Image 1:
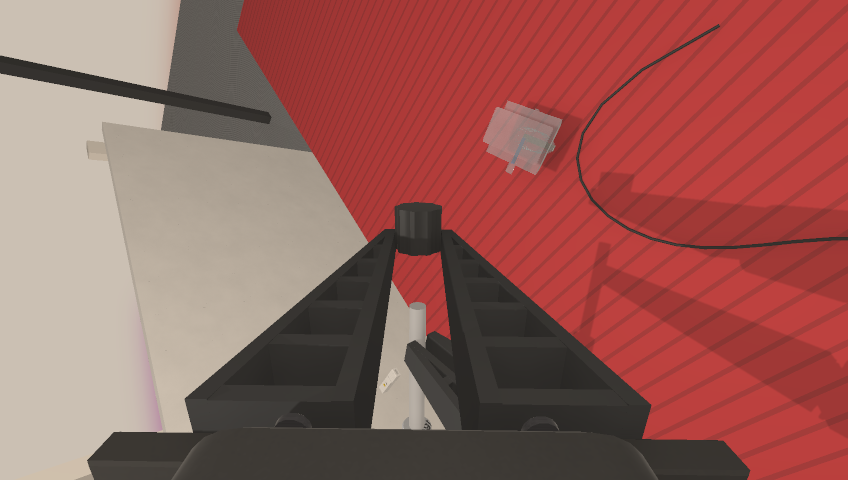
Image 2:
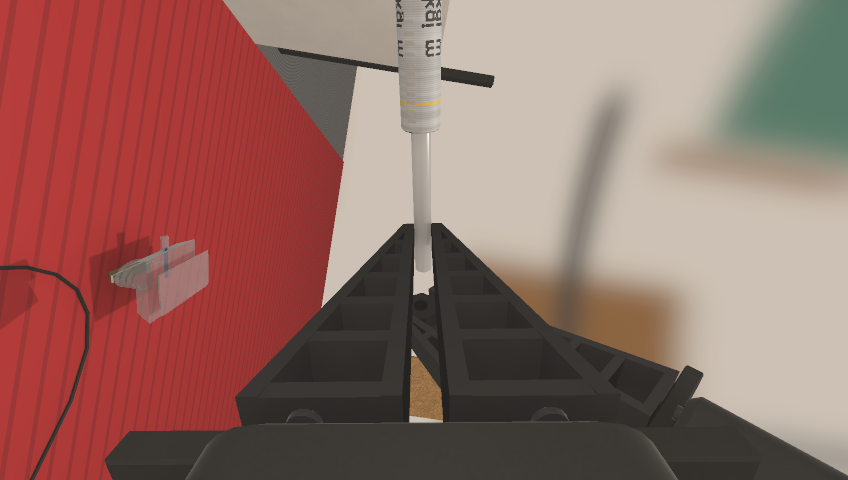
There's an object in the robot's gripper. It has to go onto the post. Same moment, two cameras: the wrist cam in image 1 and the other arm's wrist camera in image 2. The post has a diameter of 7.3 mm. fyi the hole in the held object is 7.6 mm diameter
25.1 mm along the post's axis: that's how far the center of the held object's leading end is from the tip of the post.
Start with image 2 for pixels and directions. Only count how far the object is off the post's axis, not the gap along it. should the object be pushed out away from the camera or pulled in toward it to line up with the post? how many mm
pulled in toward the camera, 1.8 mm
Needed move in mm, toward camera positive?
1.8 mm
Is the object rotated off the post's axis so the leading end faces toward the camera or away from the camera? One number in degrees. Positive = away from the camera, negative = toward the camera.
0
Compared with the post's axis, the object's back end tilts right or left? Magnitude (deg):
0°
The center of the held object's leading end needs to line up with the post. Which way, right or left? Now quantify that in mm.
right, 1.6 mm
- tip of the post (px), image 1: [417, 305]
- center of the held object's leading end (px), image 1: [418, 248]
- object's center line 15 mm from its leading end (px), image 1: [418, 213]
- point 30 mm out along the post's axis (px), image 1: [418, 239]
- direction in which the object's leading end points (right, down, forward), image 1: [0.00, 0.95, 0.30]
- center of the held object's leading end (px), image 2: [420, 305]
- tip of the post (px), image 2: [423, 267]
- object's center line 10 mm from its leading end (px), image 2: [421, 319]
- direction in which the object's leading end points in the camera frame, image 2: [-0.03, -0.83, -0.55]
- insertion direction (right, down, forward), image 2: [-0.03, -0.83, -0.55]
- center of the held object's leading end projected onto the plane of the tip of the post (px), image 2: [419, 265]
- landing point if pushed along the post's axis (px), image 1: [417, 303]
